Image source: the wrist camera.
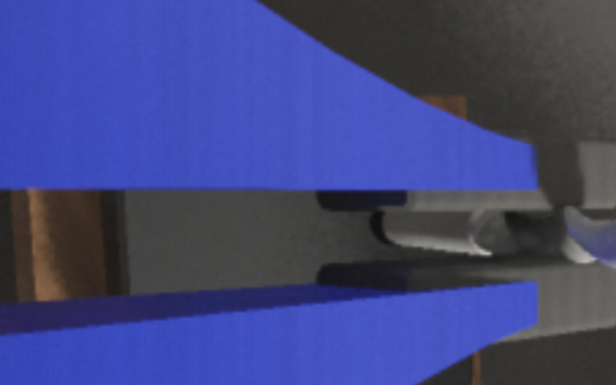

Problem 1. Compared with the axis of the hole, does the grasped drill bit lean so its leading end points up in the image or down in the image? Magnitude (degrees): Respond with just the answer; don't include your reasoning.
0.0°
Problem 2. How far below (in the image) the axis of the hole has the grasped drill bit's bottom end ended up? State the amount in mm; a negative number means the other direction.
-0.1
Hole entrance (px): (393, 222)
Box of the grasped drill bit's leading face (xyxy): [386, 204, 423, 240]
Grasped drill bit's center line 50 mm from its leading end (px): (561, 233)
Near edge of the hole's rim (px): (369, 221)
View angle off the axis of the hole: 16.1°
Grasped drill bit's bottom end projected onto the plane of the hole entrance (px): (394, 221)
